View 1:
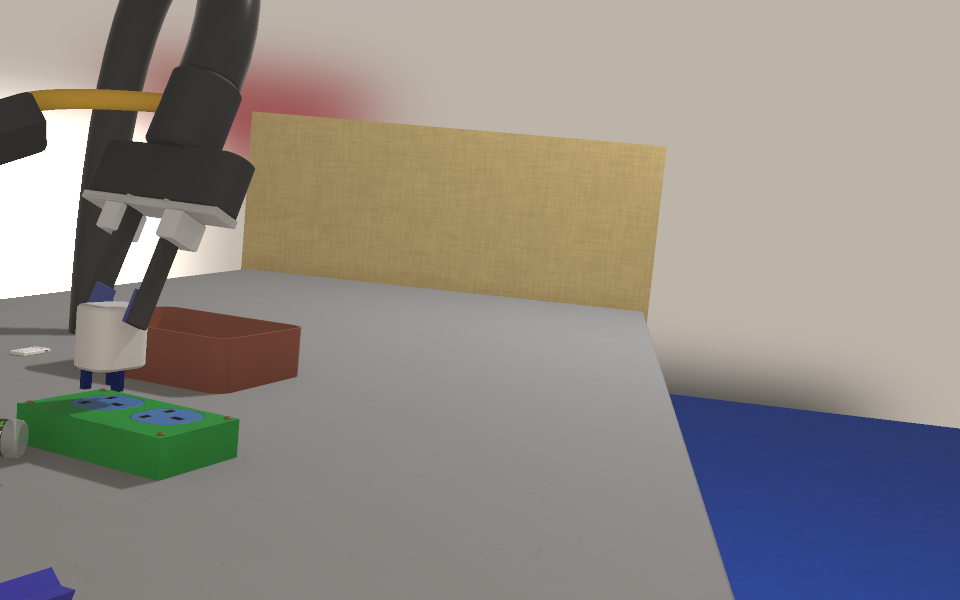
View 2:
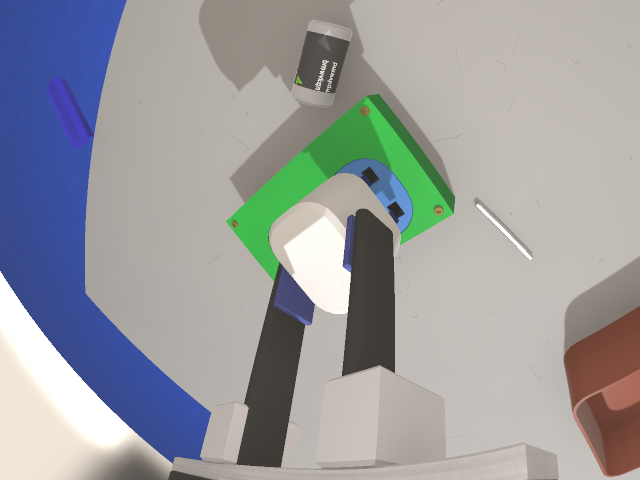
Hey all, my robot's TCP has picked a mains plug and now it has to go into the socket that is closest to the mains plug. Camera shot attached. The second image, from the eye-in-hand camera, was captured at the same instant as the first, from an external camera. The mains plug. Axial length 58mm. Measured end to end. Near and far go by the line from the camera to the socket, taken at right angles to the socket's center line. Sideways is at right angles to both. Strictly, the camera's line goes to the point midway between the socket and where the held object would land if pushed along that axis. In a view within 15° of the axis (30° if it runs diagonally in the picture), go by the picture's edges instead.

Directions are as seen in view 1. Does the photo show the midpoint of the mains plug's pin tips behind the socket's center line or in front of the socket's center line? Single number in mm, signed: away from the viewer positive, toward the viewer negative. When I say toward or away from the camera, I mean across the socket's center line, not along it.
0.0

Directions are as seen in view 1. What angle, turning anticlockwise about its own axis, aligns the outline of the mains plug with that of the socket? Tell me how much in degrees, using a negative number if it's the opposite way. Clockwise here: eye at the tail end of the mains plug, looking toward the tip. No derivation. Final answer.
0.0
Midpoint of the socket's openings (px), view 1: (107, 402)
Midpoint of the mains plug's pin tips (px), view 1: (108, 389)
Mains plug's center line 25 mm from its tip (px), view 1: (110, 352)
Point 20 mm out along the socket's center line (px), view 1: (109, 373)
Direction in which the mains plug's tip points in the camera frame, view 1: [-0.10, 0.99, 0.09]
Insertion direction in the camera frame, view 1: [-0.09, 0.99, 0.09]
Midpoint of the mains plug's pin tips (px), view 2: (364, 208)
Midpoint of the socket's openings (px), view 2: (369, 202)
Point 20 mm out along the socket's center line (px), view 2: (358, 216)
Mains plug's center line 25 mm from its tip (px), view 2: (349, 228)
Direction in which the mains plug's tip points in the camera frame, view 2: [0.38, -0.42, 0.82]
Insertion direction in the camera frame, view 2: [0.38, -0.42, 0.82]
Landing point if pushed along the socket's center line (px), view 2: (369, 202)
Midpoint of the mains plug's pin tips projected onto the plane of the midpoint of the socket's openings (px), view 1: (107, 402)
